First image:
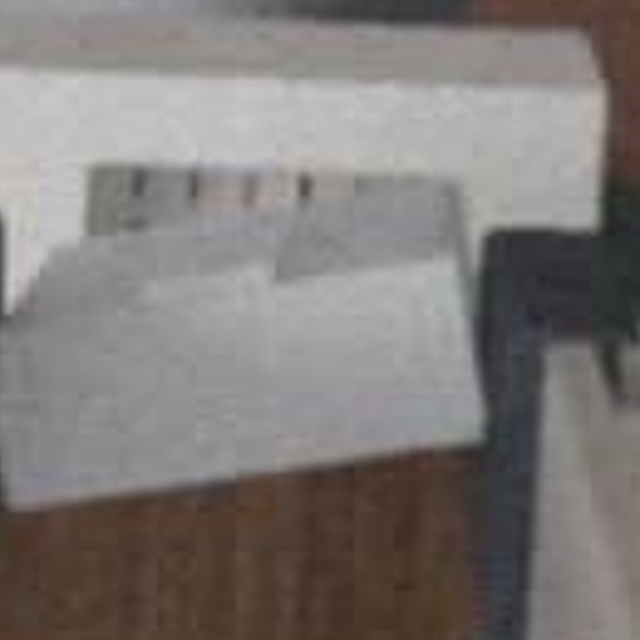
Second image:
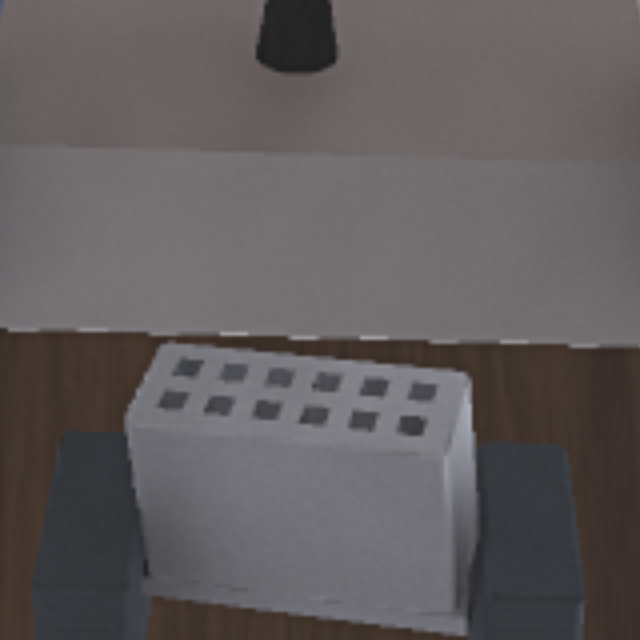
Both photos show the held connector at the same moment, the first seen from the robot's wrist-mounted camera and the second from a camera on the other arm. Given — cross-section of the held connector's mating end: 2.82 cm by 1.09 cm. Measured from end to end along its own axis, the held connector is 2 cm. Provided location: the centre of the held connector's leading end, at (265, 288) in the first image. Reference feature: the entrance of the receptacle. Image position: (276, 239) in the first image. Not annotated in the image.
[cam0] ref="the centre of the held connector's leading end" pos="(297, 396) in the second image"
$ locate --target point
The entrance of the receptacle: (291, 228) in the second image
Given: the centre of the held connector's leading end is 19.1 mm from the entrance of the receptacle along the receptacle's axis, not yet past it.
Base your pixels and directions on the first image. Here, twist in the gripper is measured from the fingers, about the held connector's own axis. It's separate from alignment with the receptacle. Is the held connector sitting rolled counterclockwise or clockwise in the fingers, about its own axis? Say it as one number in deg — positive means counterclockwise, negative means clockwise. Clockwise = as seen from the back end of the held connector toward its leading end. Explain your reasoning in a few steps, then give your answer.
Across its leading end, its midline runs from (62, 321) to (472, 255)
Square in the fingers, that would run from (57, 274) to (475, 303)
So it's rolled about 14° counterclockwise
=> 14
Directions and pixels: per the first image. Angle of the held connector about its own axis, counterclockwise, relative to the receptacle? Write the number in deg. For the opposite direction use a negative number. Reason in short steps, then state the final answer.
Across its leading end, its midline runs from (62, 321) to (472, 255)
Matched to the receptacle, that would run from (57, 273) to (475, 304)
So it's rolled about 14° counterclockwise
=> 14
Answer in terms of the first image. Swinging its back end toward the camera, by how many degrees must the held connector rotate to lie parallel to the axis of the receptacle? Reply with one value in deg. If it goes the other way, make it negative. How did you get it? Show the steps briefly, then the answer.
Leading end at (265, 288)
10 mm back along its center line: (247, 335)
If it were straight, that would be at (264, 345)
The difference has a component of 9.6 px toward the camera
At about 14.69 px/mm, that's 9.6 / 14.69 = 0.7 mm
Its back end leans asin(0.7 / 10) = 4° that way, so its leading end points away from the camera
=> -4
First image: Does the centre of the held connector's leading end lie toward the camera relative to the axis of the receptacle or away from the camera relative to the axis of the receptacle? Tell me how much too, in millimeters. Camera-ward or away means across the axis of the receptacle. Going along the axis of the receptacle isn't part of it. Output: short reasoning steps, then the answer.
The first image: leading end at (265, 288), receptacle at (276, 239)
The second image: leading end at (297, 396), receptacle at (291, 228)
Let g be the gap along the axis, d the offset away from the first image's camera, and s the offset to the right in the first image
s ≈ -0.7 mm
In the first image it looks 3.3 mm out along the axis: 0.35 g + 0.94 d = 3.3
In the second image it looks 14.1 mm out along the axis: 0.84 g + 0.55 d - 0.02 s = 14.1
Solving: g = 19.1 mm, d = -3.6 mm
=> 3.6 mm toward
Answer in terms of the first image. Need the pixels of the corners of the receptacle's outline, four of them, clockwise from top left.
(85, 160), (472, 175), (463, 316), (82, 302)
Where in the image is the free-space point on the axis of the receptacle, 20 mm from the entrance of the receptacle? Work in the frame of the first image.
(275, 342)
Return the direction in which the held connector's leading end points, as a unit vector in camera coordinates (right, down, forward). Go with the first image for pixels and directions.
[0.10, -0.20, 0.98]
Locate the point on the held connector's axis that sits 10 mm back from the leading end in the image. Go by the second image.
(307, 485)
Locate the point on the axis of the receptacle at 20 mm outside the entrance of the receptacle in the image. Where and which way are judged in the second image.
(286, 430)
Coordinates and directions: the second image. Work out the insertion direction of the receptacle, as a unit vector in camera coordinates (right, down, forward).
[0.04, -0.92, -0.39]
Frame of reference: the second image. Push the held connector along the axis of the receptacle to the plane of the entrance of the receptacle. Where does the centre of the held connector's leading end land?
(303, 205)
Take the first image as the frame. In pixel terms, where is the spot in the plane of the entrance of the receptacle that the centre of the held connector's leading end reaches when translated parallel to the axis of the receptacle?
(266, 194)
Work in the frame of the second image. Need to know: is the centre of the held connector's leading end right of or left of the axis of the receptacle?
right
